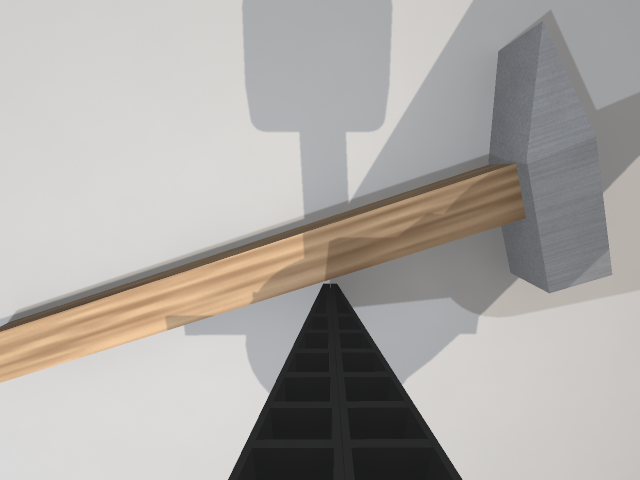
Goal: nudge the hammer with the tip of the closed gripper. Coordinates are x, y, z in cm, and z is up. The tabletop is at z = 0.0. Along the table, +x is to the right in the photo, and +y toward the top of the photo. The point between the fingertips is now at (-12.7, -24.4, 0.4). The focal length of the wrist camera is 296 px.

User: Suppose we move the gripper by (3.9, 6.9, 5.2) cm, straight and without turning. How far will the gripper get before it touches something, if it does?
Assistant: About 1.0 cm
